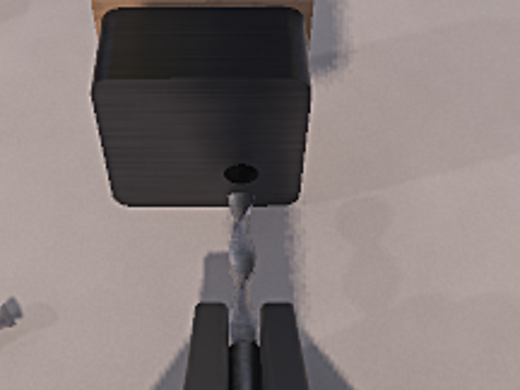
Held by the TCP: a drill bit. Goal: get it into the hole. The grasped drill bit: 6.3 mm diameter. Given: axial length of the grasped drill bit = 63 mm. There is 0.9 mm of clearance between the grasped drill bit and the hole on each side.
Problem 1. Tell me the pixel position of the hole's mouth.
(241, 174)

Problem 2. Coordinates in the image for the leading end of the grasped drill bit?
(241, 196)

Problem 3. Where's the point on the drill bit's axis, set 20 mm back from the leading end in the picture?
(243, 277)

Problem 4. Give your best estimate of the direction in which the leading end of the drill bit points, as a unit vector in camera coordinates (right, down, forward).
[0.00, -0.74, 0.67]

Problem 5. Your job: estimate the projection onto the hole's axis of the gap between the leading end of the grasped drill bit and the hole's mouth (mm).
5.5 mm

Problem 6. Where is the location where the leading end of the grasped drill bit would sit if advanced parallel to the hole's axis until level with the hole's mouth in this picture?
(241, 176)

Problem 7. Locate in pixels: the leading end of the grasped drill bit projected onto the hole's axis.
(241, 194)

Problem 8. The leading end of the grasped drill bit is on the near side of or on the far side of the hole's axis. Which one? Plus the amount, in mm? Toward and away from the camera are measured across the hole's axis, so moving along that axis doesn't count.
Far side, 0.8 mm

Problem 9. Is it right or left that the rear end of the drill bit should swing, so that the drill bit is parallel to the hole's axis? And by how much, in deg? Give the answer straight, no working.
0°

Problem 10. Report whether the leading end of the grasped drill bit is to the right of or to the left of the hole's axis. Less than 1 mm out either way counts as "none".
none

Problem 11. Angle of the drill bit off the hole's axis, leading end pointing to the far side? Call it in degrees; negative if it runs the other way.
0
